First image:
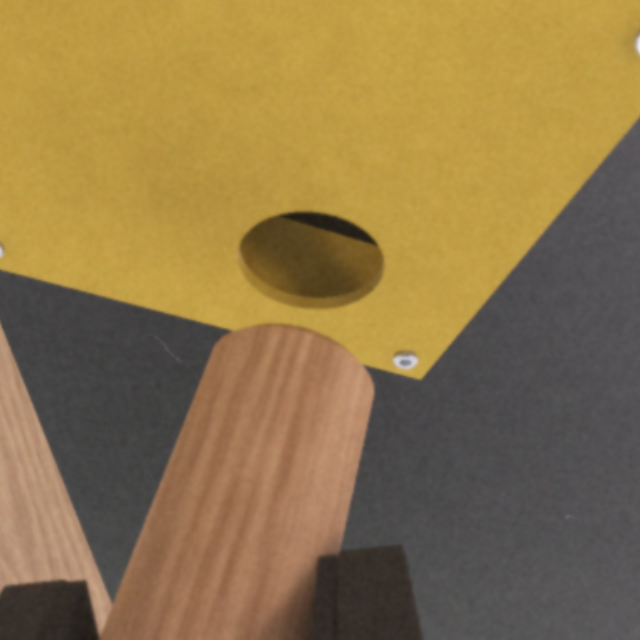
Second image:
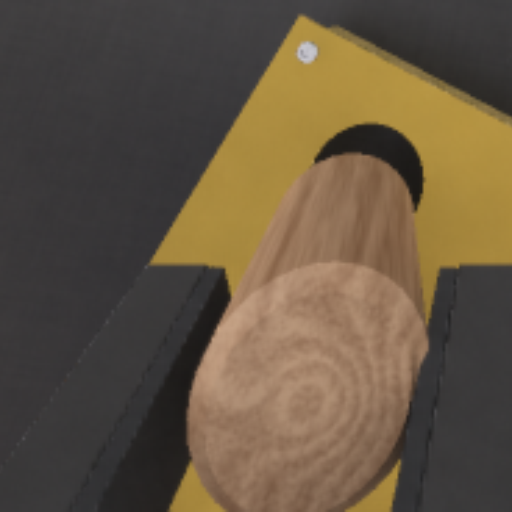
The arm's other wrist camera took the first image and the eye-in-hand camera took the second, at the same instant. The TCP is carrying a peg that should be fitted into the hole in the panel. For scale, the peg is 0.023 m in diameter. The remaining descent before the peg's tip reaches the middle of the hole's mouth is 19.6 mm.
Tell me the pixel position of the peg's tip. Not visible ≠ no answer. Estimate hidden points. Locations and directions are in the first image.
(295, 365)

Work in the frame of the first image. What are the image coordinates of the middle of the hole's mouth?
(310, 263)

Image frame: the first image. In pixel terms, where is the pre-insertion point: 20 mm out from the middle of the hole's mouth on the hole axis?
(298, 370)

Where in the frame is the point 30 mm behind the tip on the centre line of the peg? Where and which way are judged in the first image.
(230, 581)

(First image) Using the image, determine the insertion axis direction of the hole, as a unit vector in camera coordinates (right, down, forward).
[0.05, -0.73, 0.69]

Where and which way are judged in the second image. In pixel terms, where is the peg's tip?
(344, 223)

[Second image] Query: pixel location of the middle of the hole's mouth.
(365, 184)

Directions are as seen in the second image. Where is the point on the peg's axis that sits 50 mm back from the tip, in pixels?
(313, 397)

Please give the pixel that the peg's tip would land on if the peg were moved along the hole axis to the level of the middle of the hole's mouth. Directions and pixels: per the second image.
(366, 189)

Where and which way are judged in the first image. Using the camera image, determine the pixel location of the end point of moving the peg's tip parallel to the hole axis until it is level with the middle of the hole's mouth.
(308, 260)

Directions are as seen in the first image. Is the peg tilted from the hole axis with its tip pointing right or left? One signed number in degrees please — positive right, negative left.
9

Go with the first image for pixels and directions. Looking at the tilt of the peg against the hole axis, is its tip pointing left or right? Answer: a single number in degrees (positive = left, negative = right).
-9

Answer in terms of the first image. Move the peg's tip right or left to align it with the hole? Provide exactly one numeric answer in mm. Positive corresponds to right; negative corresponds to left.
1

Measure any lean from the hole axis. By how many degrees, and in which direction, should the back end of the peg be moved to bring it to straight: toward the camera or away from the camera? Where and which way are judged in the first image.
2°, toward the camera

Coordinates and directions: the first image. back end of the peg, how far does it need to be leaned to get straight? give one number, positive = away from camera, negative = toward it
-2°

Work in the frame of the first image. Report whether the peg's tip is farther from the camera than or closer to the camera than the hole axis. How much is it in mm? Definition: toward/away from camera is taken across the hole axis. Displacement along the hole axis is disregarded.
closer, 1 mm

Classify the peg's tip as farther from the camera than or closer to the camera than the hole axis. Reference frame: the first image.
closer
